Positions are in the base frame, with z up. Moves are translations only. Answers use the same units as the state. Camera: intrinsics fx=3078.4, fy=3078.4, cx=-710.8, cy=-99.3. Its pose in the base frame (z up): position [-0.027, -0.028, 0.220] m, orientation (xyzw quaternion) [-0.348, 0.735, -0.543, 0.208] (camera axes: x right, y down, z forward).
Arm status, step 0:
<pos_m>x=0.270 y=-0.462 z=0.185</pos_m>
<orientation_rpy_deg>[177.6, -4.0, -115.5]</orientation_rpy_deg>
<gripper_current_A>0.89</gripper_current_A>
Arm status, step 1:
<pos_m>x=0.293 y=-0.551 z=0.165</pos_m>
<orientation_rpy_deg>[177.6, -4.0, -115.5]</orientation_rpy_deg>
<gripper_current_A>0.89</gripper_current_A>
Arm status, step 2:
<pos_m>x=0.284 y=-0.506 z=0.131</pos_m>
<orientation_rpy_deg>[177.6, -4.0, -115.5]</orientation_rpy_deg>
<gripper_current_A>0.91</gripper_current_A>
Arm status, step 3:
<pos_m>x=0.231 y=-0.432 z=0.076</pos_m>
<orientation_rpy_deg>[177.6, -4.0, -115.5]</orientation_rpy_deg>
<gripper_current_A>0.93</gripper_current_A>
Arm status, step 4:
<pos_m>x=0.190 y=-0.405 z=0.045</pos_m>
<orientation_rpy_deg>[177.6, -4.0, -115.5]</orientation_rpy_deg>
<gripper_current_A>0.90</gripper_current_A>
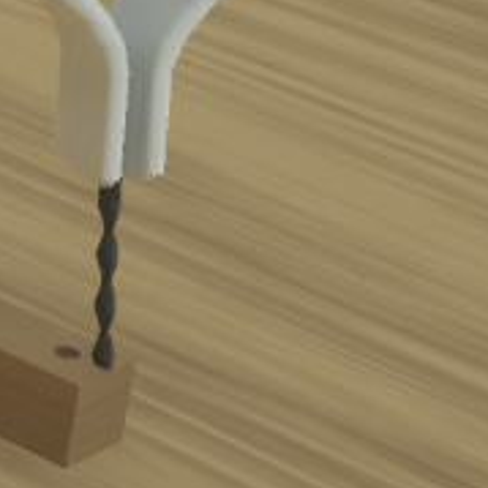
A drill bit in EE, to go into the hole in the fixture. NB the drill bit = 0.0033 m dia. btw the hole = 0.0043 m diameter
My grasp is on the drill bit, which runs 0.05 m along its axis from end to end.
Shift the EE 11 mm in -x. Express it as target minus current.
x=-0.011 y=0.000 z=0.000

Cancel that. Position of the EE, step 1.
x=0.293 y=-0.551 z=0.165

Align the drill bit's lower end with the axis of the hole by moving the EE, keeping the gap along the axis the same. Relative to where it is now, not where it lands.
x=0.006 y=0.000 z=0.000

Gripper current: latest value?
0.90 A
